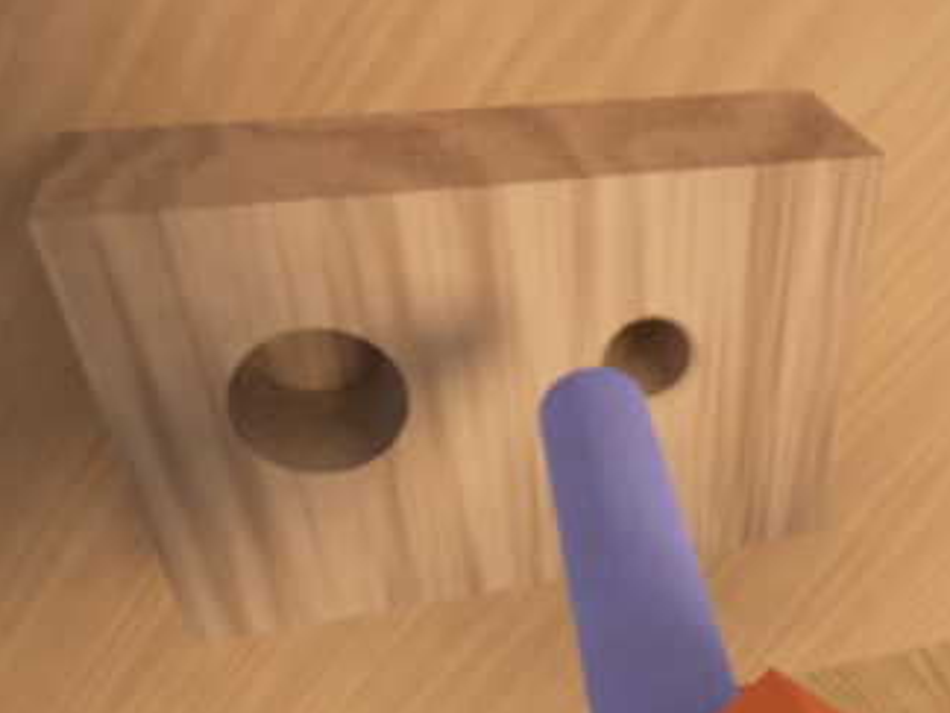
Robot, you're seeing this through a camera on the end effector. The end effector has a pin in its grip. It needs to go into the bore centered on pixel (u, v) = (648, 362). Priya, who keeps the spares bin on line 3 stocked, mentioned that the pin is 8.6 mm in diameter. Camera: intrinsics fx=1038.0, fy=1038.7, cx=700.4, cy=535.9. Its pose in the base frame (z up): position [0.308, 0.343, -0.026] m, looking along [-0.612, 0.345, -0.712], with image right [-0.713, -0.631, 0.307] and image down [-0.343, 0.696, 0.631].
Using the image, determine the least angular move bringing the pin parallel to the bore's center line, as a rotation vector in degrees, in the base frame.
[3, -5, 0]
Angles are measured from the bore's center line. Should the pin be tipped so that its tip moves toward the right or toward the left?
Its tip should move toward the left.
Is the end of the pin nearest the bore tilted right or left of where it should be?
right
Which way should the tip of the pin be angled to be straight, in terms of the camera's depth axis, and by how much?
Toward the camera, 3°
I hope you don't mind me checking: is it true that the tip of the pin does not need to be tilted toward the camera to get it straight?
No
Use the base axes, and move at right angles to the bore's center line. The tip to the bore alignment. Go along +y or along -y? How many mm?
1.1 mm +y
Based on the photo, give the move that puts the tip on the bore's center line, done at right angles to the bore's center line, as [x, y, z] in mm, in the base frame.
[-15.1, 1.1, 0.0]
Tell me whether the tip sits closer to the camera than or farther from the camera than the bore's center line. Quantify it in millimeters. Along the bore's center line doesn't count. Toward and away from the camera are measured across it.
13.6 mm closer
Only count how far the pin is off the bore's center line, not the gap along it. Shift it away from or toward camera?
Away
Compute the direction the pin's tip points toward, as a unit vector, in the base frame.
[-0.08, -0.05, -1.00]
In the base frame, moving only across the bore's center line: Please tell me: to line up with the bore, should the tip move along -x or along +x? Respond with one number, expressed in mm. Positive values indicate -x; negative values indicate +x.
15.1
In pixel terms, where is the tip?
(592, 414)
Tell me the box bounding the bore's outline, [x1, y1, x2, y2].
[603, 321, 692, 402]
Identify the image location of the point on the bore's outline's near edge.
(632, 326)
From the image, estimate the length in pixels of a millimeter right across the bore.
9.7
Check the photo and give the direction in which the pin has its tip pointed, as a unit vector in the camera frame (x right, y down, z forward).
[-0.21, -0.64, 0.74]
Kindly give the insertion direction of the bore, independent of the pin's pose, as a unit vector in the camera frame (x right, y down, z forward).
[-0.31, -0.63, 0.71]
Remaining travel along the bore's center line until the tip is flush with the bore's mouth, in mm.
22.6 mm
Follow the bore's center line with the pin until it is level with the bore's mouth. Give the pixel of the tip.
(537, 283)
